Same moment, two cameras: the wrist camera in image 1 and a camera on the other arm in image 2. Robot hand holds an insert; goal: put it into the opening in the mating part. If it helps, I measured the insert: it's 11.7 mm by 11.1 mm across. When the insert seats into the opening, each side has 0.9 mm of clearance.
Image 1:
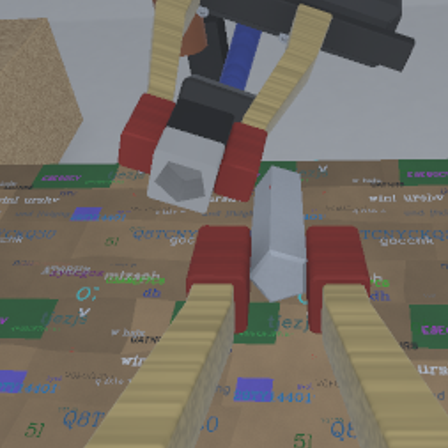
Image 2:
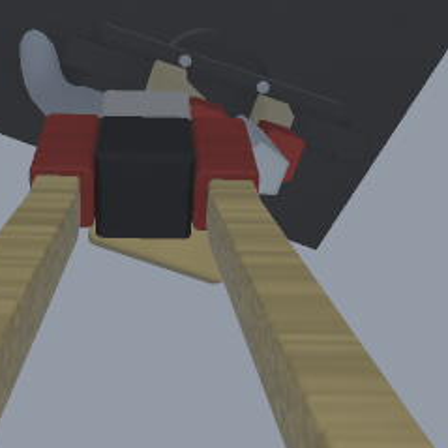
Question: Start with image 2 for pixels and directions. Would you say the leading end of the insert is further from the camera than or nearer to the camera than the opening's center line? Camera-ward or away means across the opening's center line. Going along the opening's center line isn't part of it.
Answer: Further

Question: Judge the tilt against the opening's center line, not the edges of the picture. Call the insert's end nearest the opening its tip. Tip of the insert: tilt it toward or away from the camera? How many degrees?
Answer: Away, 19°

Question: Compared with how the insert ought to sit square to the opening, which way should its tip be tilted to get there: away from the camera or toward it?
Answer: Away from the camera
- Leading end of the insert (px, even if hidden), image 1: (280, 186)
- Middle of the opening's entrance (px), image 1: (181, 182)
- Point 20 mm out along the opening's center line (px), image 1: (160, 237)
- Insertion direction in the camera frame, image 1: [0.13, -0.69, 0.71]
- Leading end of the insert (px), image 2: (261, 171)
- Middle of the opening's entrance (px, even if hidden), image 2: (145, 130)
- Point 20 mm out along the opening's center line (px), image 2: (146, 88)
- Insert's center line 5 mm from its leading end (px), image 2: (258, 166)
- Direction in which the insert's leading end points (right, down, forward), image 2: [-0.03, 0.17, -0.99]
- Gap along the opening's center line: 2 mm
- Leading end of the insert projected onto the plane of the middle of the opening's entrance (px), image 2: (262, 175)
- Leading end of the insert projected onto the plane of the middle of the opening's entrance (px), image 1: (280, 182)

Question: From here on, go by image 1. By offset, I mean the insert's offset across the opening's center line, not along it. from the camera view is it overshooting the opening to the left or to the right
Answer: to the right
